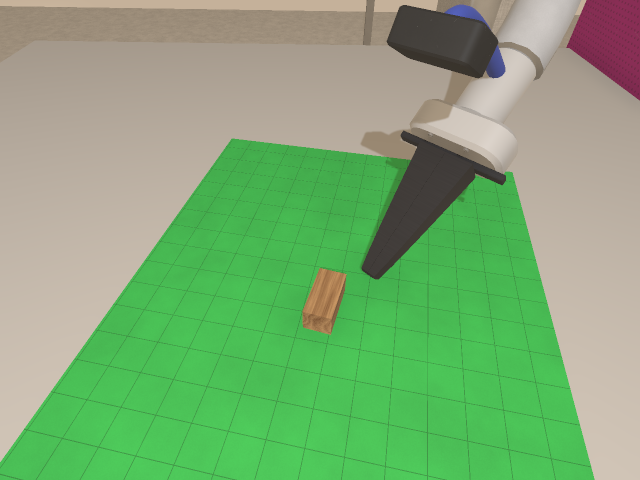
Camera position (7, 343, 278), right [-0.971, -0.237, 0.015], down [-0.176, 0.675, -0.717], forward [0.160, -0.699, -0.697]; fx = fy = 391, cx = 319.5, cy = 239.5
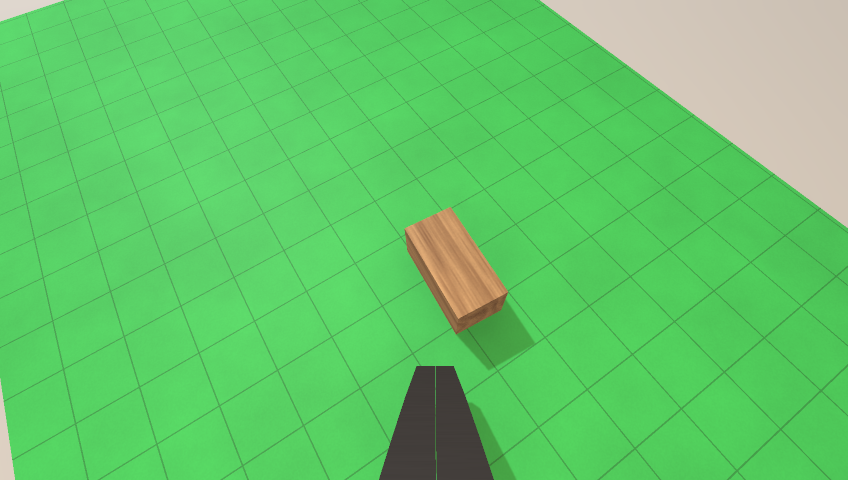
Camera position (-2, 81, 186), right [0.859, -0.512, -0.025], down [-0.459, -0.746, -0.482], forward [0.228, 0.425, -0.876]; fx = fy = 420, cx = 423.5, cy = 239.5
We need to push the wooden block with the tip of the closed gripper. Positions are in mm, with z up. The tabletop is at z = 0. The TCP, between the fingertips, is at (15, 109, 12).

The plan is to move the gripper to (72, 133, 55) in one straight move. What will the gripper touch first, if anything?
Nothing

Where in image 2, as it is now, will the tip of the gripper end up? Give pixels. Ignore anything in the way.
(533, 212)

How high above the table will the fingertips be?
55 mm
